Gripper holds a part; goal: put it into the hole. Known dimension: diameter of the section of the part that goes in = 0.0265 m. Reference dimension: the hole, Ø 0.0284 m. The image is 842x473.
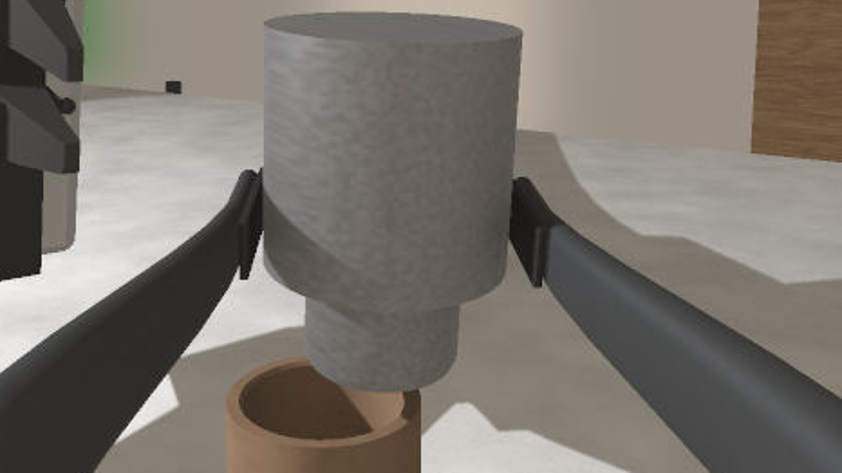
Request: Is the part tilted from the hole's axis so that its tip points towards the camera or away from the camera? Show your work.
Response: If it were straight, the part would be seen about 66° from end-on
It's seen about 61° from end-on
Its tail end leans 66 - 61 = 5° towards the camera, so its tip points away from the camera
Answer: away
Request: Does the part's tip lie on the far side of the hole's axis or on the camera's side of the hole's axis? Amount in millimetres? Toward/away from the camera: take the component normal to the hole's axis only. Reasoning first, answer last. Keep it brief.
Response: Tip at (380,353), hole at (323,395)
Gap along the axis ≈ 8.2 mm
Pushed straight in, it lands at (380,397)
Its miss has a component of 2.0 px towards the camera
Scale that way ≈ 2.7 px/mm
Offset = 2.0 / 2.7 = 0.7 mm
Answer: camera's side, 0.7 mm
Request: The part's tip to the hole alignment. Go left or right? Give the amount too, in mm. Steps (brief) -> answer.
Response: Tip at (380,353), hole at (323,395)
Gap along the axis ≈ 8.2 mm
Pushed straight in, it lands at (380,397)
Its miss has a component of 56.3 px right
Scale that way ≈ 5.68 px/mm
Offset = 56.3 / 5.68 = 9.9 mm
Answer: left, 9.9 mm
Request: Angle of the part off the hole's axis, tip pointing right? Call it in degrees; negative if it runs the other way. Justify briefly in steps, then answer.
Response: Tip at (380,353)
50 mm back along its center line: (390,70)
If it were straight, that would be at (380,67)
The difference has a component of 9.2 px right
At about 6.09 px/mm, that's 9.2 / 6.09 = 1.5 mm
Its tail end leans asin(1.5 / 50) = 2° that way, so its tip points left
Answer: -2
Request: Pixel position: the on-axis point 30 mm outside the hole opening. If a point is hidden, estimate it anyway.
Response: (322,230)
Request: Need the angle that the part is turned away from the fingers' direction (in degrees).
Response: 90°
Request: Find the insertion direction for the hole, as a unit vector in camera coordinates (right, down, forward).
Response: [0.00, 0.99, 0.12]
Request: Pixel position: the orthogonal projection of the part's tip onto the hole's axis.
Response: (323,351)
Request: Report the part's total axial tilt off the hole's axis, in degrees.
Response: 5°
